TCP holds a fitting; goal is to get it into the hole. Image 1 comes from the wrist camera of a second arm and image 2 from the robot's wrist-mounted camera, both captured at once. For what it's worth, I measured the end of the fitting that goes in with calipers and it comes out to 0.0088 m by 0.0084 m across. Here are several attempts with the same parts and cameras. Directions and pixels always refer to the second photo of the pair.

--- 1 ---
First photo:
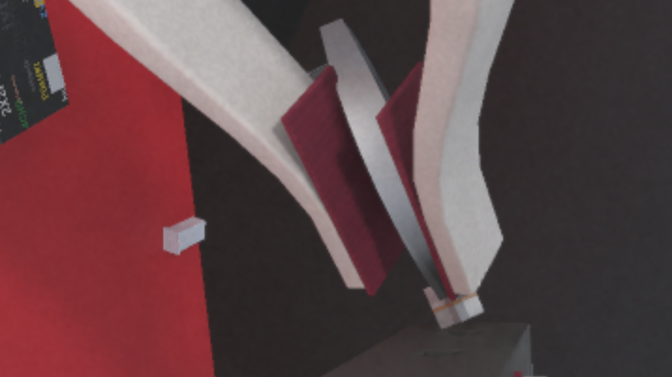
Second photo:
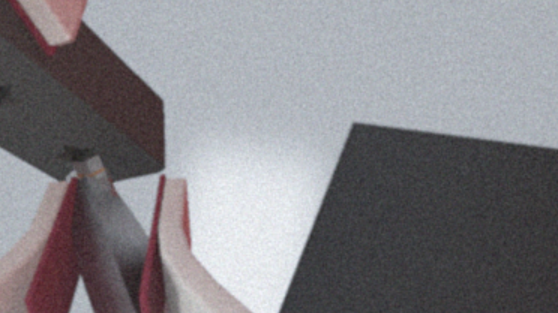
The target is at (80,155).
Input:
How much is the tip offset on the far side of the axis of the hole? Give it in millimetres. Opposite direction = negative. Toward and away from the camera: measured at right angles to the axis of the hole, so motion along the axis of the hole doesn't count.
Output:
+1
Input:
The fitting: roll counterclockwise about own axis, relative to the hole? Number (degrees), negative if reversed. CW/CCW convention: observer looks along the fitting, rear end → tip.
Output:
+4
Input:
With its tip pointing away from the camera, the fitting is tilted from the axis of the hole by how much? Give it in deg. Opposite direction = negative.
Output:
+12
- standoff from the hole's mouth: 2 mm

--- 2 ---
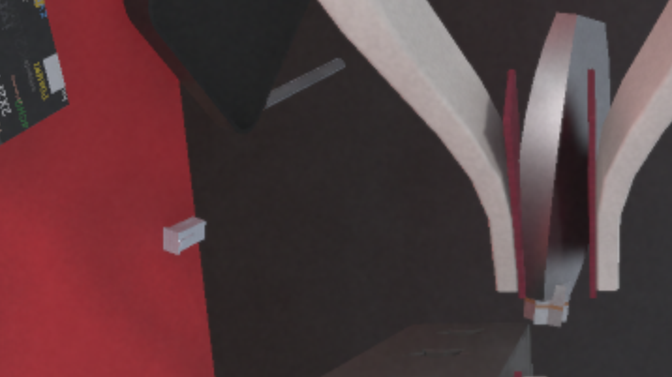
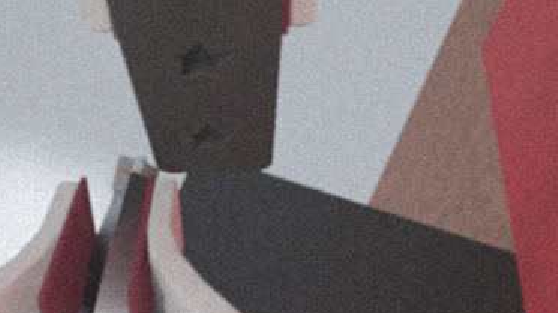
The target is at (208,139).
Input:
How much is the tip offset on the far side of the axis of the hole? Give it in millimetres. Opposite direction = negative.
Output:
+10
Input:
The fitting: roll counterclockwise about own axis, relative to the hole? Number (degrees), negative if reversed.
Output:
-28
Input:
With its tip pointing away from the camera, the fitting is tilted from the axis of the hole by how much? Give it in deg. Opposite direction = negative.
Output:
+7
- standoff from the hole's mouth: 1 mm

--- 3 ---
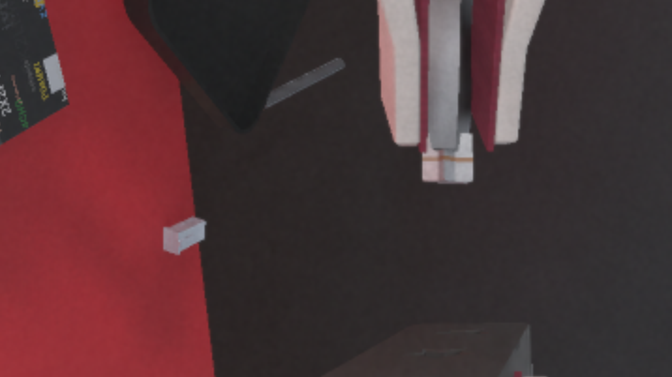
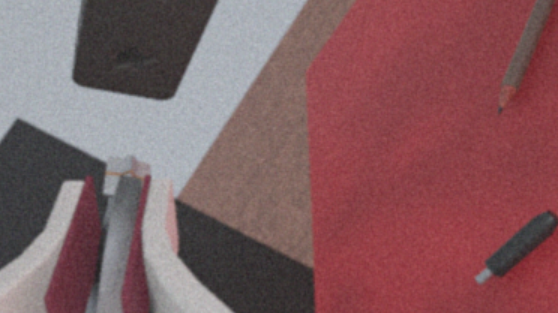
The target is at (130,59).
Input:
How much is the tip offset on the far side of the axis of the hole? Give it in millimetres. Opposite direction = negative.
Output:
-4
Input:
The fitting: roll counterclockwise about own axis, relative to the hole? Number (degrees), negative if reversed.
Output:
-1
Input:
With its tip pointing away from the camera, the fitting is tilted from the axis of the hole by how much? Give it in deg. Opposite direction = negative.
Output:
-2
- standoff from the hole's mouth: 27 mm
